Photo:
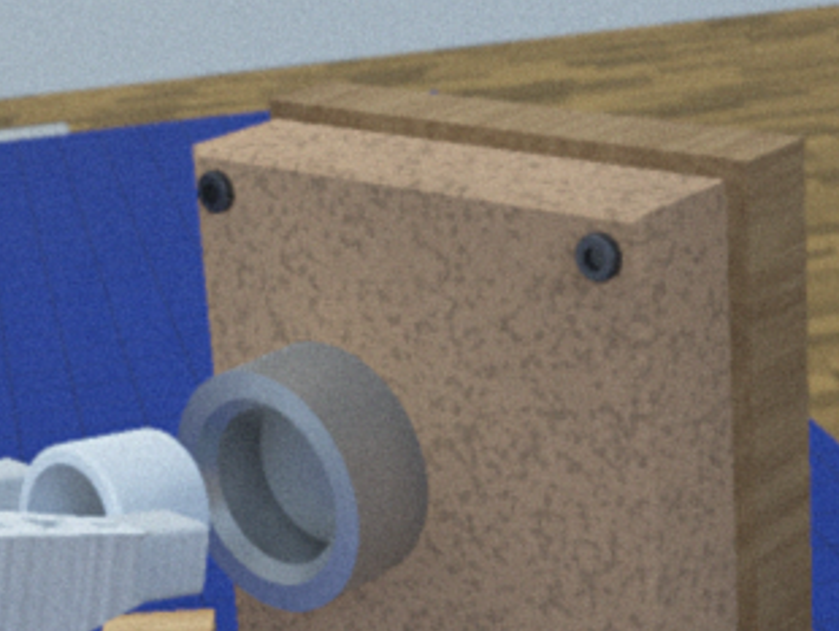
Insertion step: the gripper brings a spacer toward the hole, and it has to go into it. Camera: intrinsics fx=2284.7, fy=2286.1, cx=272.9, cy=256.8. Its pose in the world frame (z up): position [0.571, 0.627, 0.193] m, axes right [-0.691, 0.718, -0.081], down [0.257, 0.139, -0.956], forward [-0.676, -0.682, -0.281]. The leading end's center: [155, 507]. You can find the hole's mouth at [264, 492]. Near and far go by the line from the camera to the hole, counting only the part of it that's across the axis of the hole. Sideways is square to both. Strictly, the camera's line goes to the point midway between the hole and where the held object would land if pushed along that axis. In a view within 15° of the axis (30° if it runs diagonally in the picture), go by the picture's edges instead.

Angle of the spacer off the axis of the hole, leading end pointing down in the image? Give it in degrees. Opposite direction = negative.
9.0

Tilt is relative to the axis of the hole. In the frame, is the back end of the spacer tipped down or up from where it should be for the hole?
up

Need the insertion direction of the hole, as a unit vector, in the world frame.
[-1.00, 0.00, 0.00]

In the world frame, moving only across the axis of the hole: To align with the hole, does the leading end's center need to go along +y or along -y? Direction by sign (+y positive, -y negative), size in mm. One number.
9.9

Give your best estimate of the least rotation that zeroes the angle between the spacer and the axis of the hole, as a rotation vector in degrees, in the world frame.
[0, 10, 1]

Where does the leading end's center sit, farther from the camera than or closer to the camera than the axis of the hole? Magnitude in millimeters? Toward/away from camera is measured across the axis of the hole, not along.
9.0 mm farther

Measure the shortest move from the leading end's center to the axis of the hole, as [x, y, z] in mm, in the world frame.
[0.0, 9.9, 0.6]

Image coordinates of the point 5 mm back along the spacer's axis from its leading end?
[126, 513]

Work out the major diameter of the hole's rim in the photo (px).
165

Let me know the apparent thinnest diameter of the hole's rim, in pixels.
106

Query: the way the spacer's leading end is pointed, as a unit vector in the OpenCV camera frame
[0.70, -0.09, 0.71]

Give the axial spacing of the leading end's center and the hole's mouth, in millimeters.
10.5

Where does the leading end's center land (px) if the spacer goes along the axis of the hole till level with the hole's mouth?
[212, 481]

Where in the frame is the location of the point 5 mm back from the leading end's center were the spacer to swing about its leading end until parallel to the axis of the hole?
[127, 519]
